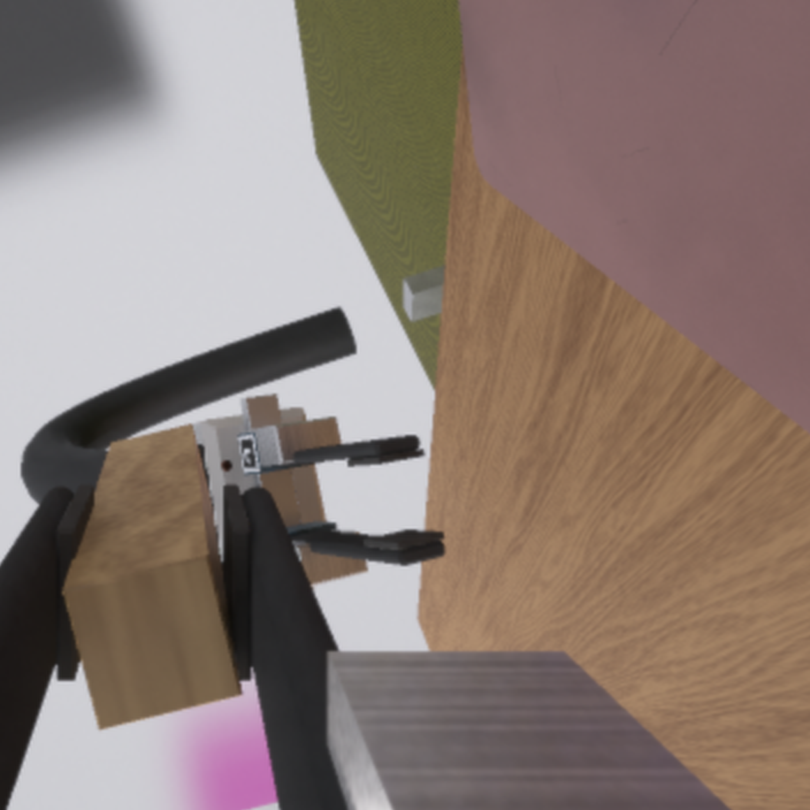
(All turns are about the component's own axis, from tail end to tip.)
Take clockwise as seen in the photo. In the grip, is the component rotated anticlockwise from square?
Yes
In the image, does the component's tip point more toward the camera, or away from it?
Away
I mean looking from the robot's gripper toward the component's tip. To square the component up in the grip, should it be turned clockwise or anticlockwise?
Clockwise
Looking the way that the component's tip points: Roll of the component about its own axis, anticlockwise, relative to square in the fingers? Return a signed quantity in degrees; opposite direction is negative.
13.6
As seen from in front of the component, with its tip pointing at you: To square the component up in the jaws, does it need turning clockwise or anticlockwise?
Anticlockwise
